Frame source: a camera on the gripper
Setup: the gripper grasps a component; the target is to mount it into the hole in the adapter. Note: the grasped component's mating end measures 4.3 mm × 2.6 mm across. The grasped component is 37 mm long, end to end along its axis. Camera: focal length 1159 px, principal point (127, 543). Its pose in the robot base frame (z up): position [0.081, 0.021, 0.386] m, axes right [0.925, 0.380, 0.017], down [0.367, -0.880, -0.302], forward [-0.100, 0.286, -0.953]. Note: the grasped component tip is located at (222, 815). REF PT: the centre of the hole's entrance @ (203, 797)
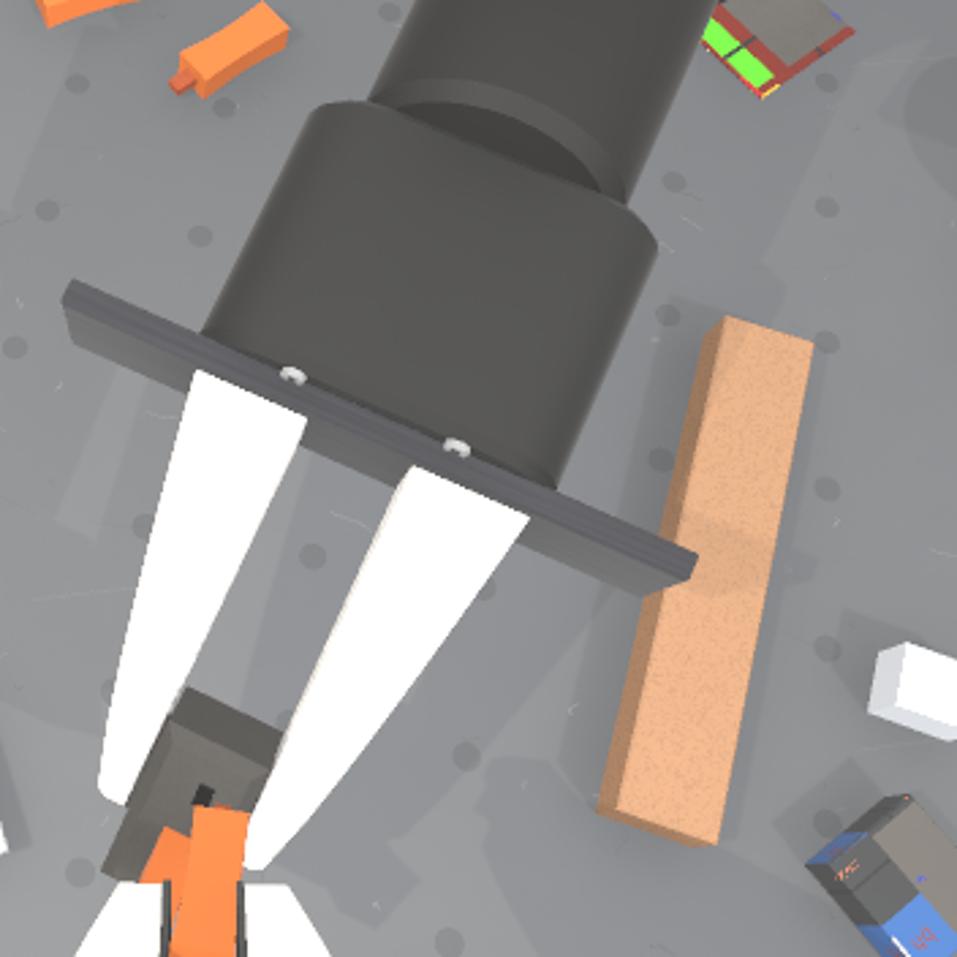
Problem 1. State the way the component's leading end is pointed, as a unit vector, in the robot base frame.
[-0.09, 0.65, -0.75]

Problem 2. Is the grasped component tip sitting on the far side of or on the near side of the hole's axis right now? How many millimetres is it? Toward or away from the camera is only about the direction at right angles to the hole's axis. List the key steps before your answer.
Leading end at (222, 815), hole at (203, 797)
Gap along the axis ≈ 23.8 mm
Pushed straight in, it lands at (248, 745)
Its miss has a component of 65.6 px to the near side
Scale that way ≈ 4.93 px/mm
Offset = 65.6 / 4.93 = 13.3 mm
Answer: 13.3 mm to the near side

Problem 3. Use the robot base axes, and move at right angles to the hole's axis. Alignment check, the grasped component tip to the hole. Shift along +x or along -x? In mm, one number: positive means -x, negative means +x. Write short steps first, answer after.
Move right ≈ -3.9 mm, along [1.00, -0.02, 0.05]
Move to the far side ≈ 13.3 mm, along [0.02, -0.78, -0.63]
x: -3.9 × 1.0 + 13.3 × 0.02 = -3.6 mm
Answer: 3.6

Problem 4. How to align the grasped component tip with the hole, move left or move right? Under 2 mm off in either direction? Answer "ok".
left

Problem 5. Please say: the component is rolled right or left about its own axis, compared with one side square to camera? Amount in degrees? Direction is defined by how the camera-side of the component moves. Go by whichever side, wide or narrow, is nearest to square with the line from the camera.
Unclear from this view: probably between 26° left and 5° right. I'd look again from closer, or from another side.

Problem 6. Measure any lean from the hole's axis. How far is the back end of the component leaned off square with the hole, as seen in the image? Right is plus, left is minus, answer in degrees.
8°

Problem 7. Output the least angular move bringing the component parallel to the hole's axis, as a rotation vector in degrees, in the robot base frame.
[-2, -6, -5]

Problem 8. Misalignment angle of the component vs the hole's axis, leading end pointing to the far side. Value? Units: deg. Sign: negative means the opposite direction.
-2

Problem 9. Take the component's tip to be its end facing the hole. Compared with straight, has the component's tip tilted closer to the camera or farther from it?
Closer to the camera.
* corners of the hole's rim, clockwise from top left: (200, 782), (216, 790), (206, 812), (190, 804)
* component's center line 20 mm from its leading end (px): (210, 899)
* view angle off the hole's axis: 32°
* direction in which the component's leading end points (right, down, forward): [0.16, -0.38, 0.91]
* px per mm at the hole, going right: 5.6
